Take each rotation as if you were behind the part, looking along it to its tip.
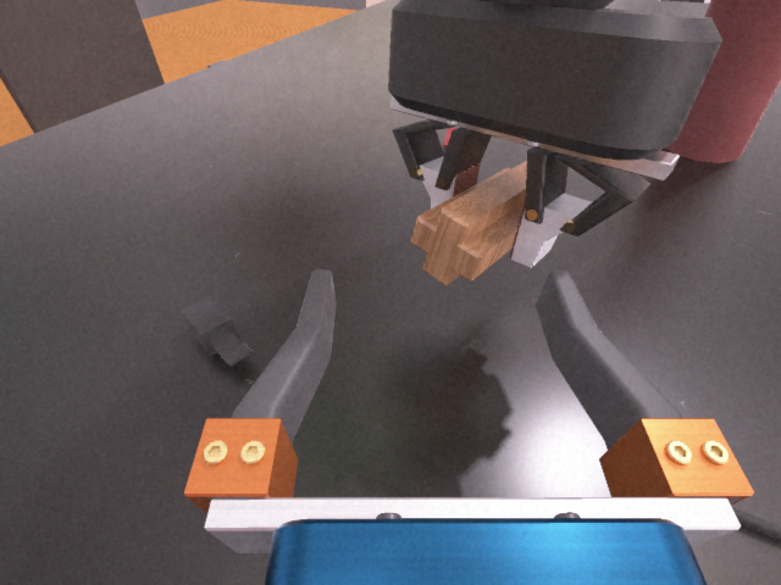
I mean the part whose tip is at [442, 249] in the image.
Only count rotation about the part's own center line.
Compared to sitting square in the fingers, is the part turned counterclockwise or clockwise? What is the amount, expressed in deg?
counterclockwise, 10.3°

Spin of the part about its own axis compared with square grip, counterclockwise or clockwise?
counterclockwise
